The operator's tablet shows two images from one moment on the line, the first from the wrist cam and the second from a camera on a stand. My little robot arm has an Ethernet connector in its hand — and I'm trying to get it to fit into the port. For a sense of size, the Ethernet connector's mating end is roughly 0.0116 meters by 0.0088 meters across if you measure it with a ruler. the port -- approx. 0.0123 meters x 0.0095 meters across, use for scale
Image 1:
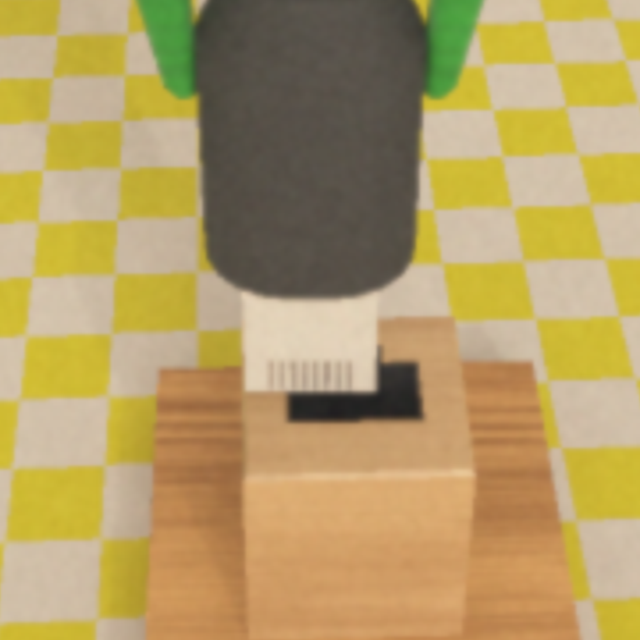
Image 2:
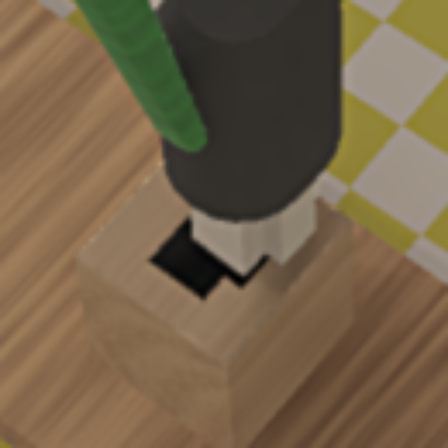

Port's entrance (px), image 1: (353, 391)
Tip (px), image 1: (310, 365)
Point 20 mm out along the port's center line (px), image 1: (357, 228)
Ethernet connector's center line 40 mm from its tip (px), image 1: (310, 6)
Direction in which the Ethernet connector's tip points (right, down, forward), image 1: [0.00, 0.78, 0.63]
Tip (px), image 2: (256, 217)
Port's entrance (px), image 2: (214, 237)
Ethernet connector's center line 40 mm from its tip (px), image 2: (245, 7)
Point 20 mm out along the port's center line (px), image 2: (206, 139)
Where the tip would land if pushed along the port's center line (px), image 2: (257, 222)
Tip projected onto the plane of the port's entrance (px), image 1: (310, 373)
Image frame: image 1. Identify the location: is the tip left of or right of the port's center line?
Left
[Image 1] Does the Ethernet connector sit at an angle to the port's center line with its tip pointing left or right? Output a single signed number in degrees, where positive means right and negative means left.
0
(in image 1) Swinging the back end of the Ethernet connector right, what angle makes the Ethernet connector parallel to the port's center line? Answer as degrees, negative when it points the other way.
0
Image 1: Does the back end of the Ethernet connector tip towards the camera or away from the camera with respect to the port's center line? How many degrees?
0°
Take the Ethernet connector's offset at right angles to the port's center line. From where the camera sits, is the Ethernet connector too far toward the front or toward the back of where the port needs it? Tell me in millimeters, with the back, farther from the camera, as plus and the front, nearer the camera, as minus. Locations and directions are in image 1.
+2.2 mm
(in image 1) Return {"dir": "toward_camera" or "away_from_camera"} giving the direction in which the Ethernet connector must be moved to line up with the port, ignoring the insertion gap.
{"dir": "toward_camera"}
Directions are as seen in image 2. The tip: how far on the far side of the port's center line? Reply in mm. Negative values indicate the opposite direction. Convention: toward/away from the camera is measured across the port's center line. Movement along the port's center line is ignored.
+1.3
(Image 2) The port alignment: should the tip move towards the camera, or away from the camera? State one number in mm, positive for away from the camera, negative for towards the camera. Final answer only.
-1.3
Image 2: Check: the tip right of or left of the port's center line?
Right
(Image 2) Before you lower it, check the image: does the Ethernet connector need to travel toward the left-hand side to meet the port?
Yes
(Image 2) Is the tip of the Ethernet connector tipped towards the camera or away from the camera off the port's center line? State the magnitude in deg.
0°
